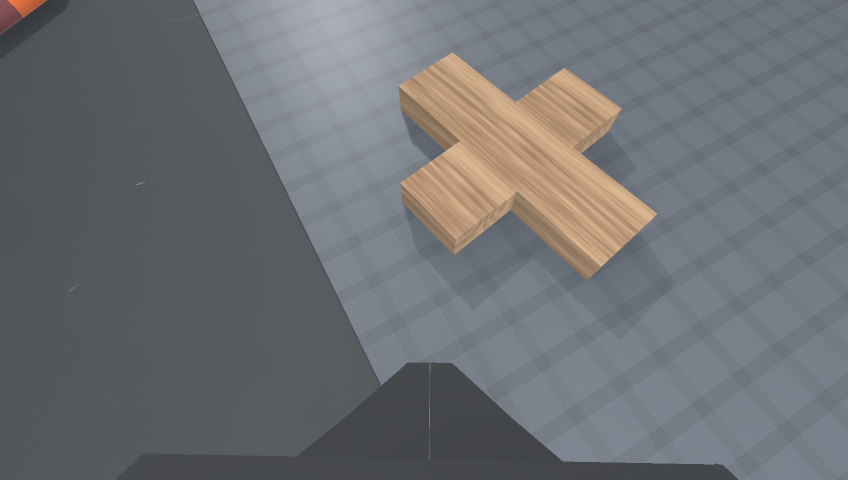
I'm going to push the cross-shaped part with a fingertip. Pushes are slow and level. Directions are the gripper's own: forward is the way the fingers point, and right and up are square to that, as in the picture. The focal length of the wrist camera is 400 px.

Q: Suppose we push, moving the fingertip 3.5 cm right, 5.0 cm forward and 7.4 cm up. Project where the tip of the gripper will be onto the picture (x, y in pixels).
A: (521, 146)

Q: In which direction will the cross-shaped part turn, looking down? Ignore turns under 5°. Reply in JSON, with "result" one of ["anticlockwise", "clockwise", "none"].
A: {"result": "none"}

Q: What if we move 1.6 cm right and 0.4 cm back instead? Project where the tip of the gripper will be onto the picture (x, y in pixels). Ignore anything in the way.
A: (486, 397)
